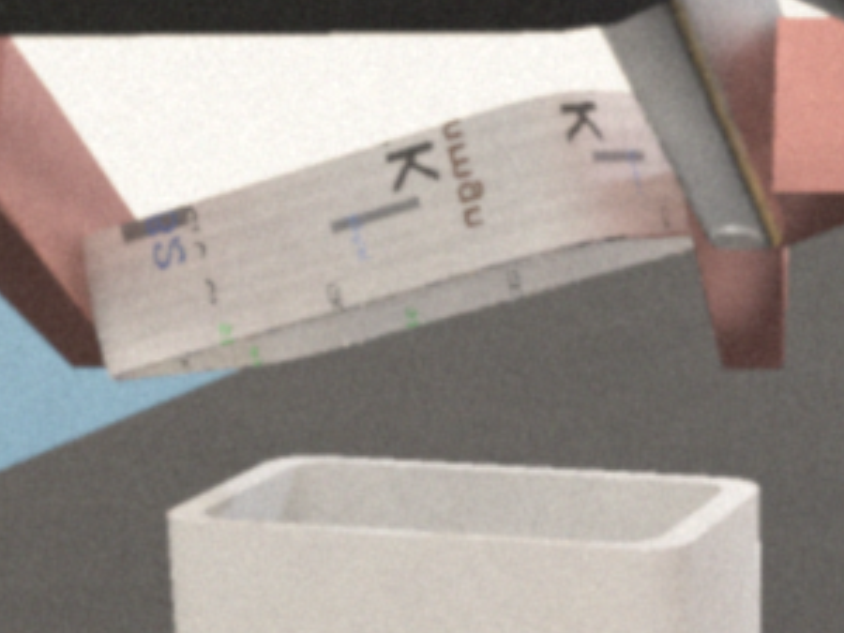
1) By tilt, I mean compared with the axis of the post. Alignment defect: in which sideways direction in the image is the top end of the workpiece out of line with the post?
Left
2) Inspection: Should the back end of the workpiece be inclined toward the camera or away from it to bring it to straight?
The back end should be inclined 14° toward the camera.
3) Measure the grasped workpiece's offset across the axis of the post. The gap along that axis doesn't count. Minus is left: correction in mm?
3.8 mm
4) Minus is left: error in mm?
-3.8 mm
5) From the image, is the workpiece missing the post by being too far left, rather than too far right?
Yes
